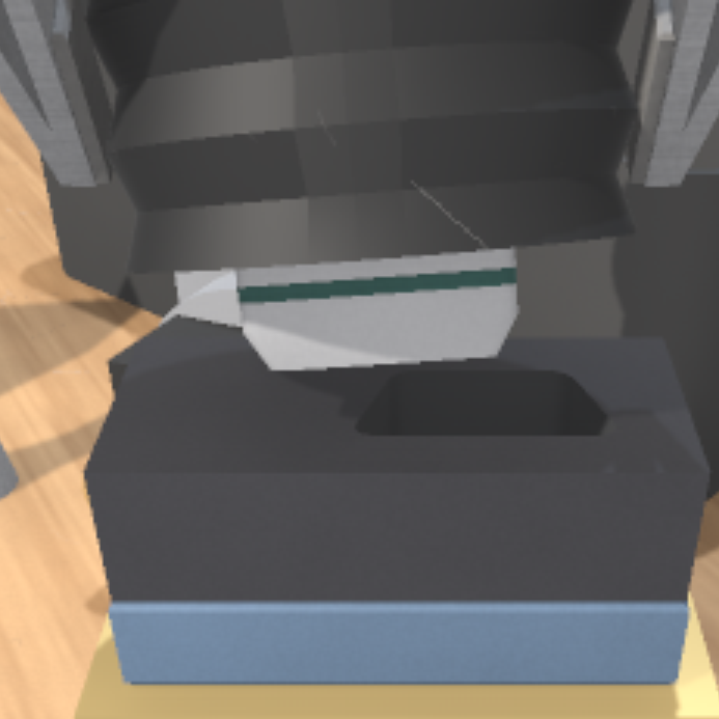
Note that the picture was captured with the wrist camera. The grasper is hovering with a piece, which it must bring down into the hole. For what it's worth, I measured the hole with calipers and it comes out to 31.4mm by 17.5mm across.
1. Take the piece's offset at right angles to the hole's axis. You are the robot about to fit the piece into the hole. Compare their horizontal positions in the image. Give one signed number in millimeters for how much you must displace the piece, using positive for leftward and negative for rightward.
-12 mm
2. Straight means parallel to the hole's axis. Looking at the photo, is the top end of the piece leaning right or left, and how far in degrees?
Left, 4°
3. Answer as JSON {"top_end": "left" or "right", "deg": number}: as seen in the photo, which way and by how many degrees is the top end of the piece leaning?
{"top_end": "left", "deg": 4}
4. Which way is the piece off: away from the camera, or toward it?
toward
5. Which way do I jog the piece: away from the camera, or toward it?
away
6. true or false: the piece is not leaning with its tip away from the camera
true
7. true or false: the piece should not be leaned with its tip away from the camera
false
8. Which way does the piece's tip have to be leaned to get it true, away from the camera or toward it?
Away
